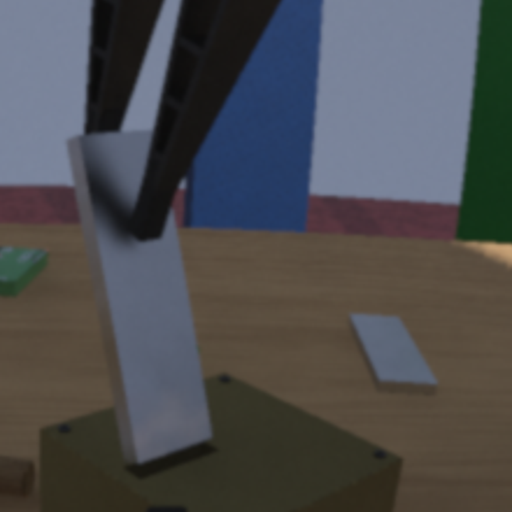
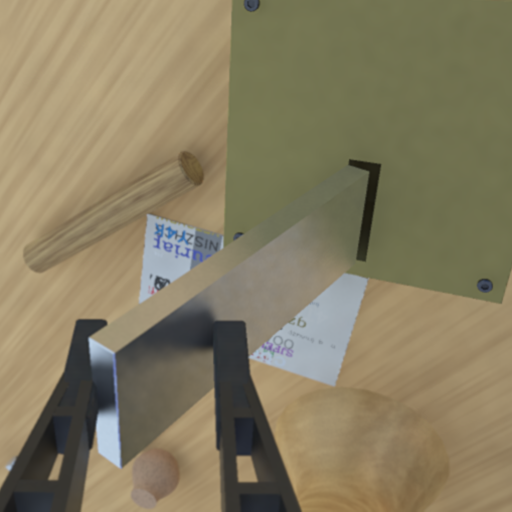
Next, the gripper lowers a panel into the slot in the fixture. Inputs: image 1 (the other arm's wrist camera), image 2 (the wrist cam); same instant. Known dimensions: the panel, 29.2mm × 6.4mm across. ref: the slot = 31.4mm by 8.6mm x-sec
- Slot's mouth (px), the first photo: (172, 458)
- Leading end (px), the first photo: (169, 450)
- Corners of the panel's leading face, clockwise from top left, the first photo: (124, 462), (198, 437), (212, 438), (138, 464)
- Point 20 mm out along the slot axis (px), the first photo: (176, 397)
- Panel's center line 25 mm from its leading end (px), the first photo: (155, 368)
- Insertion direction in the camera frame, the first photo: [-0.02, 0.92, 0.39]
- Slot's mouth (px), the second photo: (357, 212)
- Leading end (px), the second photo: (351, 215)
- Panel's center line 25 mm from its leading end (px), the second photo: (304, 252)
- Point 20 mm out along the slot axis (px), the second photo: (346, 248)
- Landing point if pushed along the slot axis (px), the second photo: (353, 211)
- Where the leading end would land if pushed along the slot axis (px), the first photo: (169, 457)
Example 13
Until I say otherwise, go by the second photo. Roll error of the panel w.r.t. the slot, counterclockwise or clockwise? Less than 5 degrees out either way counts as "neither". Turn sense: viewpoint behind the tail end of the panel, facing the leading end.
neither
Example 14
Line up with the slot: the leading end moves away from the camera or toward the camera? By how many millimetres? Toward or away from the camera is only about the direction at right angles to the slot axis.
0.2 mm toward
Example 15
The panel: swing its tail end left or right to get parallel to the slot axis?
Right
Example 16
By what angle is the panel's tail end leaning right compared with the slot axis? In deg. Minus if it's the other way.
-20
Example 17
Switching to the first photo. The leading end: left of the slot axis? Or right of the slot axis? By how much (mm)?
0.9 mm left
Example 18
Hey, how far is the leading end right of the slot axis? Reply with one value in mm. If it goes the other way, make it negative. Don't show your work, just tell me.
-0.9
